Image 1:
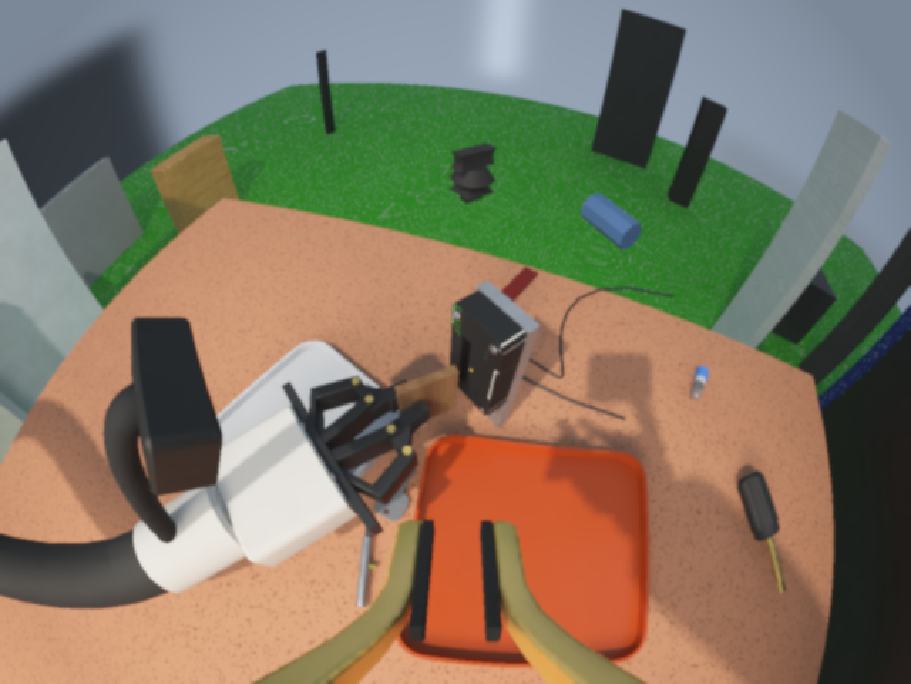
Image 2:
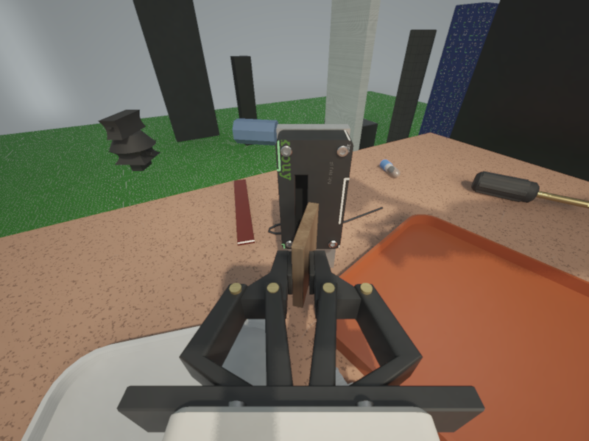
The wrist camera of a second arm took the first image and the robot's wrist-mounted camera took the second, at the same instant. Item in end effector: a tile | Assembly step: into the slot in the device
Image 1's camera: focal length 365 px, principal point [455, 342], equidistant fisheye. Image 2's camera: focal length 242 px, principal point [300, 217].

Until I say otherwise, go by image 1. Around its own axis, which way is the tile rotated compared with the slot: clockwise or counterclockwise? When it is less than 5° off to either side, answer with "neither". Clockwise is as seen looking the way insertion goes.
neither
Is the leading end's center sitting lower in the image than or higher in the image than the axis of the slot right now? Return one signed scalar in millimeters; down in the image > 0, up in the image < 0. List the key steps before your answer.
Leading end at [455, 387], slot at [463, 362]
Gap along the axis ≈ 11.2 mm
Pushed straight in, it lands at [469, 378]
Its miss has a component of 16.6 px down in the image
Scale that way ≈ 1.66 px/mm
Offset = 16.6 / 1.66 = 10.0 mm
=> 10.0
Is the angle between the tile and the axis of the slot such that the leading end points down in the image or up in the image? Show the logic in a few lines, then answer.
Leading end at [455, 387]
30 mm back along its center line: [408, 405]
If it were straight, that would be at [414, 415]
The difference has a component of 10.9 px up in the image
At about 1.74 px/mm, that's 10.9 / 1.74 = 6.3 mm
Its rear end leans asin(6.3 / 30) = 12° that way, so its leading end points down in the image
=> Down
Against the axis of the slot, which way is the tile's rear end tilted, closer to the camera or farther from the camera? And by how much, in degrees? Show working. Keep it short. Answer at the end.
If it were straight, the tile would be seen about 70° from end-on
It's seen about 76° from end-on
Its rear end leans 76 - 70 = 6° farther from the camera, so its leading end points closer to the camera
=> Farther, 6°
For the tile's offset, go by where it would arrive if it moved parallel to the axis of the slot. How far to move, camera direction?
6.1 mm toward the camera.
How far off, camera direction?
6.1 mm too far from the camera.
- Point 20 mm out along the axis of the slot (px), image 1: [437, 379]
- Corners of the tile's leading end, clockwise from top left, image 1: [454, 364], [459, 372], [455, 407], [452, 401]
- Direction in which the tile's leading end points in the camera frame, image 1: [0.90, -0.32, 0.29]
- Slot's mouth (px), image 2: [301, 208]
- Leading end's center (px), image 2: [312, 233]
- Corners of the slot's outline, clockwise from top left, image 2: [294, 175], [307, 175], [306, 236], [295, 236]
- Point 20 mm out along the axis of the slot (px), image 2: [301, 230]
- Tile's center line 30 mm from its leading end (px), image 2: [300, 272]
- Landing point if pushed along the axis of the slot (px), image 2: [311, 221]
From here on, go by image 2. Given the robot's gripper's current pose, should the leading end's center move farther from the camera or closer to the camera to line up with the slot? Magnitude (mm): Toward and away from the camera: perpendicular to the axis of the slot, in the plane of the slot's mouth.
Closer, 10.0 mm
